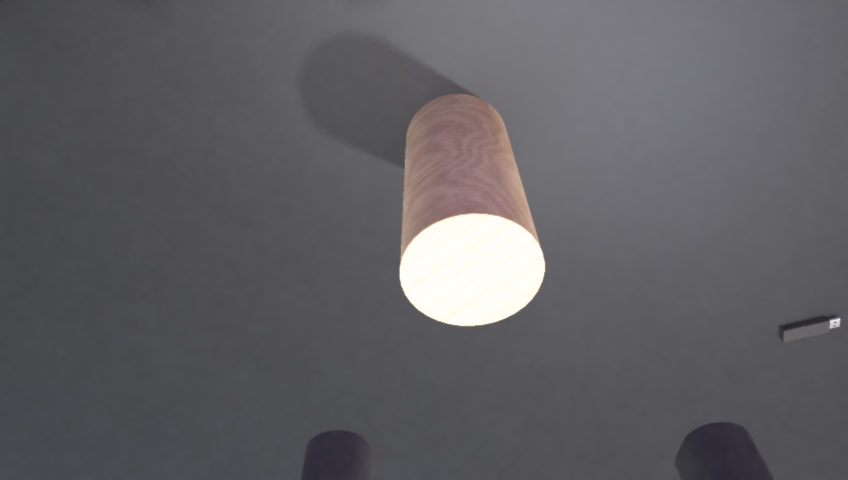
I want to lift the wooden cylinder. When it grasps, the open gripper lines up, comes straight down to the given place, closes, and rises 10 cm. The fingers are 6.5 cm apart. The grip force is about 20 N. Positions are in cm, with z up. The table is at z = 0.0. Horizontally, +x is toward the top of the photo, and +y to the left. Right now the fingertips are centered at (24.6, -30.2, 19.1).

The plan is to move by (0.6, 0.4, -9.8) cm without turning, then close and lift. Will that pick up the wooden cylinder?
No.
